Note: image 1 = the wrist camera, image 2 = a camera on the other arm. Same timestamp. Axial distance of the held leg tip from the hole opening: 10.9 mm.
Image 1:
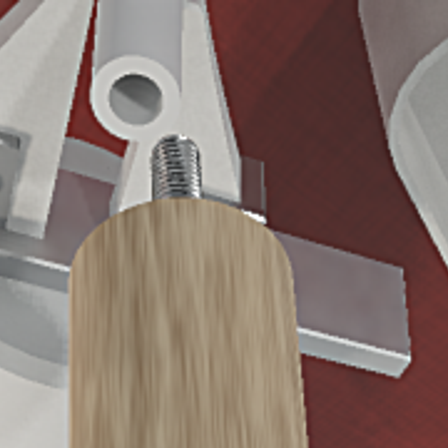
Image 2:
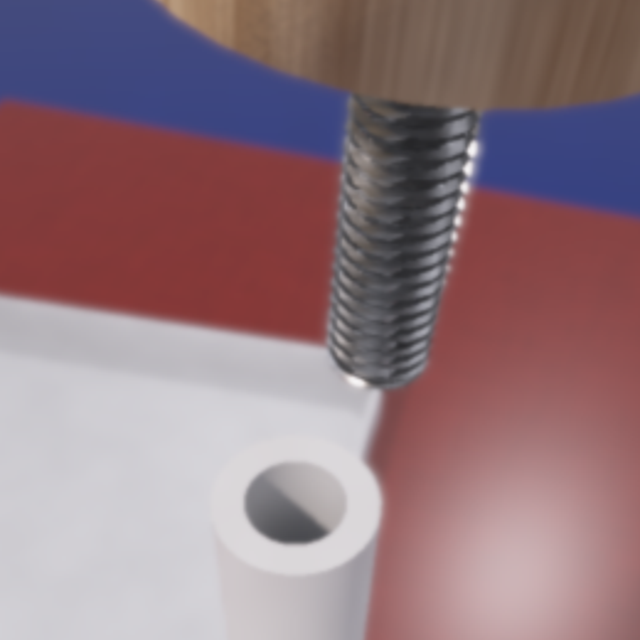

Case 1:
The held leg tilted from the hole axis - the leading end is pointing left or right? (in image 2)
Left
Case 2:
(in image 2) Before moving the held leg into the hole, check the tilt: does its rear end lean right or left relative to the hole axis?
Right
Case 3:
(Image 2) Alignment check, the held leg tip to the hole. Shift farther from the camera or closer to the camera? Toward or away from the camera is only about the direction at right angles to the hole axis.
Closer
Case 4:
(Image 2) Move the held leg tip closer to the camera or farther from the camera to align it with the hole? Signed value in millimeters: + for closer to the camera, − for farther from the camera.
2.5
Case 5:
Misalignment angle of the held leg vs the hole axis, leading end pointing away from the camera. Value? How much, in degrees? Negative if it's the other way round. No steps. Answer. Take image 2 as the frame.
-1
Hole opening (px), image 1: (136, 100)
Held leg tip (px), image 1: (175, 155)
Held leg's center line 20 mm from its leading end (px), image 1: (180, 279)
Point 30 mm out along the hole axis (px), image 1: (127, 278)
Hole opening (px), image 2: (295, 502)
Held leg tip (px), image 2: (376, 355)
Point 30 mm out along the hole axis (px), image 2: (295, 31)
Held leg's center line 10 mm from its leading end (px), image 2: (400, 199)
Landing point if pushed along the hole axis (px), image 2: (364, 474)
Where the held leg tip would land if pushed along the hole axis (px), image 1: (176, 95)
